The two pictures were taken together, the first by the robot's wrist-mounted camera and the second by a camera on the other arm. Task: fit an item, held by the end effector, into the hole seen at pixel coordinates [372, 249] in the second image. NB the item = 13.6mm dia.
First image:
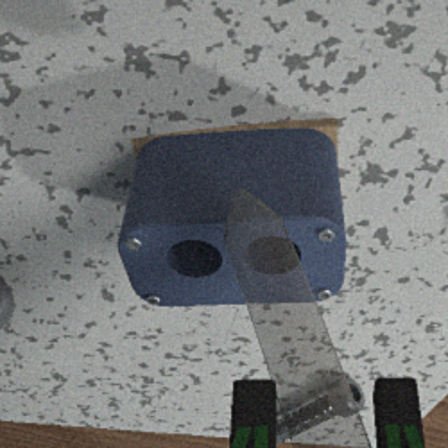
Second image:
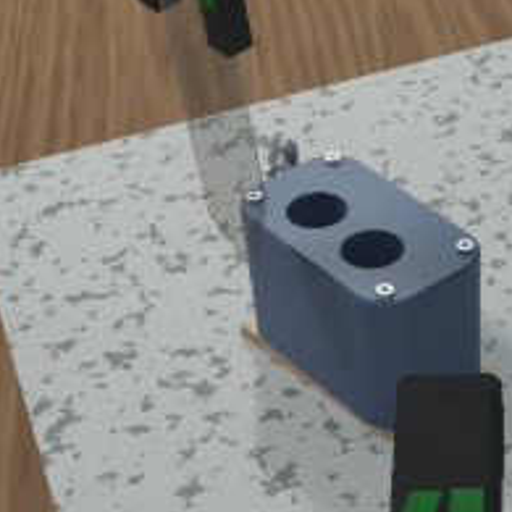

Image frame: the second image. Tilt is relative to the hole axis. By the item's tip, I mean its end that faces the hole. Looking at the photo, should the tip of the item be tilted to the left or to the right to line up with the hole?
To the left.
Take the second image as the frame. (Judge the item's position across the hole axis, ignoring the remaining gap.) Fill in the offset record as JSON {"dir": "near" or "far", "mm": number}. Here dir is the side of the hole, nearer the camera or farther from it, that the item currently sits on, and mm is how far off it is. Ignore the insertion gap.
{"dir": "near", "mm": 1.6}
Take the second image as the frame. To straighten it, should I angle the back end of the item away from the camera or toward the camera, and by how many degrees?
Toward the camera, 17.0 degrees
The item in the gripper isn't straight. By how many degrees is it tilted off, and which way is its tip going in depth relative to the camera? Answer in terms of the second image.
17.0°, tip toward the camera
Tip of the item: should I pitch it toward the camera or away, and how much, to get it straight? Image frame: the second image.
Away, 17.0°
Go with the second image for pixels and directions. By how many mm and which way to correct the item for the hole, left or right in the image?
28.7 mm right
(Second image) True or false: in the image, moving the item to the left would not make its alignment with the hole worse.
False
